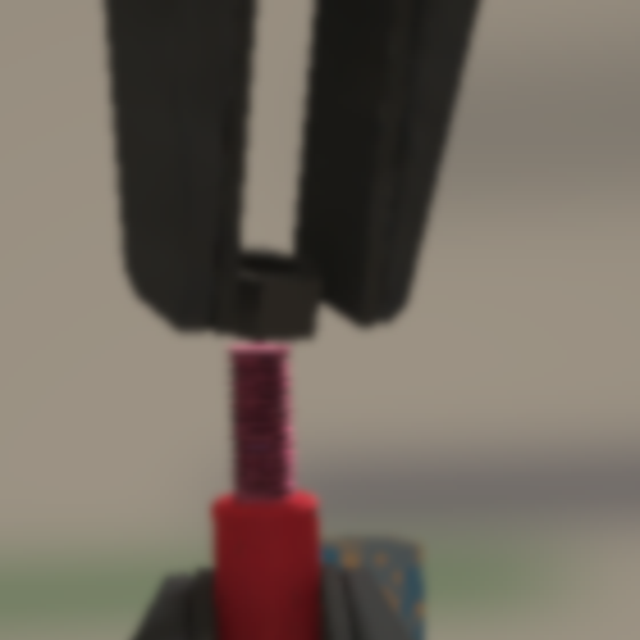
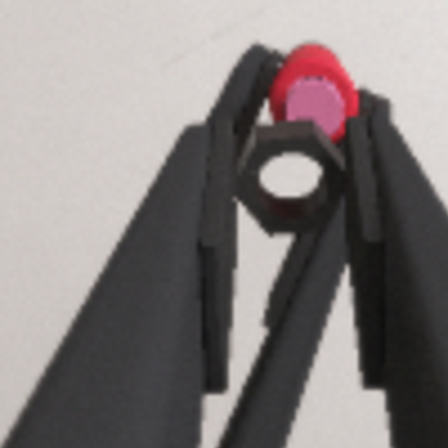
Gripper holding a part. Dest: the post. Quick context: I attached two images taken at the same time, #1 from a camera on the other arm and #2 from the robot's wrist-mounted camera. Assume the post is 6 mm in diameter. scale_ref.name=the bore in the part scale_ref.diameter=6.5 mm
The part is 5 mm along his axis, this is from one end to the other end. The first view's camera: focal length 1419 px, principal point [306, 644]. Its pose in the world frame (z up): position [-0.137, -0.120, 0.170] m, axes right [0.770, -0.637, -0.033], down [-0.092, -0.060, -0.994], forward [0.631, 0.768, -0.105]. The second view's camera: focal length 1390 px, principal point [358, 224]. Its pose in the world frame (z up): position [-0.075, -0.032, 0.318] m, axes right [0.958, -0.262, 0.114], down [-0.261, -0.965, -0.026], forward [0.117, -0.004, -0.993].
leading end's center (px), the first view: [256, 324]
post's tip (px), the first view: [258, 346]
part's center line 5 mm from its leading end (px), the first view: [262, 264]
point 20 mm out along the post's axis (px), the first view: [248, 102]
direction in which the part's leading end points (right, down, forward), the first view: [-0.12, 0.86, 0.49]
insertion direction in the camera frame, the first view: [0.03, 0.96, 0.29]
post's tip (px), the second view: [313, 111]
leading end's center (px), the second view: [290, 166]
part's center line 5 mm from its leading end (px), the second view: [291, 186]
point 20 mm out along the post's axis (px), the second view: [314, 126]
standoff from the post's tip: 2.3 mm
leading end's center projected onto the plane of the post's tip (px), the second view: [290, 164]
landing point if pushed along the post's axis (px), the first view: [257, 352]

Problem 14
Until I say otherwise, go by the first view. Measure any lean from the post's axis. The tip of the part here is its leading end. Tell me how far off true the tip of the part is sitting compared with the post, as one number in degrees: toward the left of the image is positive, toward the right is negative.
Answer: 8°

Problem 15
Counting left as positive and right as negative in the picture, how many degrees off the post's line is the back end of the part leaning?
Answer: -8°

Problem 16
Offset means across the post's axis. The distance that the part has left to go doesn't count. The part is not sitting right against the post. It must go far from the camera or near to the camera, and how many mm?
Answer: Far from the camera, by 5.7 mm.

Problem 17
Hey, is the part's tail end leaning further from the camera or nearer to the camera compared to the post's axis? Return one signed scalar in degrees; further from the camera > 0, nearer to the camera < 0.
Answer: -13

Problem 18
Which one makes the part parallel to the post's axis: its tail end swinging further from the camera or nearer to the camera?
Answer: further

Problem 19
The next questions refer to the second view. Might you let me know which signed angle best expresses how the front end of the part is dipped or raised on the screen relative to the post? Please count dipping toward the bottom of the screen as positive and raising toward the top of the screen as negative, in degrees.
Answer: -15°

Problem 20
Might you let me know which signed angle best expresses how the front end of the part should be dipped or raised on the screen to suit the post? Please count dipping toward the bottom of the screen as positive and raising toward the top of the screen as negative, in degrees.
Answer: +15°
